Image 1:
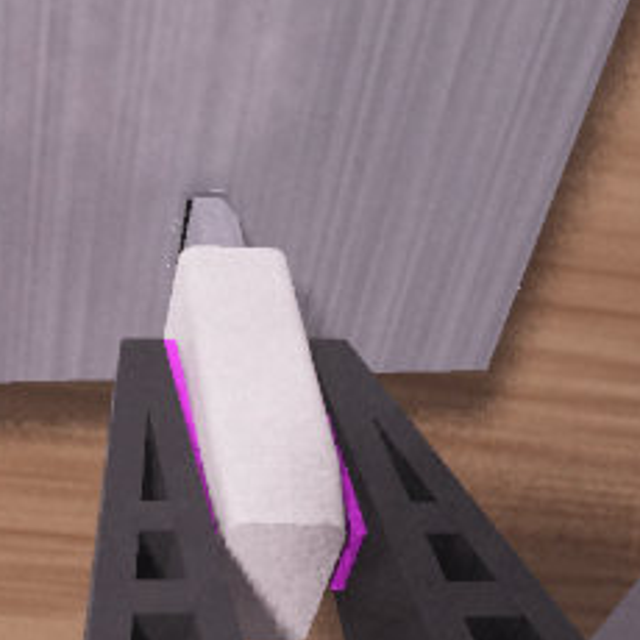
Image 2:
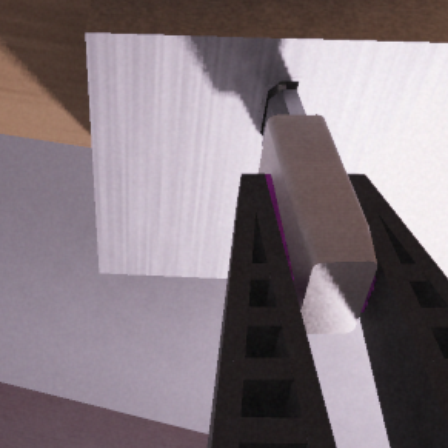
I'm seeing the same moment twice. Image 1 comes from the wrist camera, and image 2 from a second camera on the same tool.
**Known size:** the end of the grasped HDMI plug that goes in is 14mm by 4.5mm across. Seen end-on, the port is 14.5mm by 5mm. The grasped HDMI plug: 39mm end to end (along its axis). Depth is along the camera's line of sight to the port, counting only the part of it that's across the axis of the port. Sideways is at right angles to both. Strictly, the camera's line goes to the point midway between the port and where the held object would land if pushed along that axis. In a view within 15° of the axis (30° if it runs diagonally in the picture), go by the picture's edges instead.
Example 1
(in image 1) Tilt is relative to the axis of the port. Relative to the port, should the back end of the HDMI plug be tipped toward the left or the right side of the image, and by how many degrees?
Toward the right side, 6 degrees

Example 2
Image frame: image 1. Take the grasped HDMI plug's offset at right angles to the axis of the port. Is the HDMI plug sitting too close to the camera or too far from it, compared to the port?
Too close

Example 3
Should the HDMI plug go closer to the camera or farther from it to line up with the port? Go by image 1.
Farther

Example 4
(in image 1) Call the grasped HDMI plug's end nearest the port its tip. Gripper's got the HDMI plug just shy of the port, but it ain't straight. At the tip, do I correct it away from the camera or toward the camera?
Away
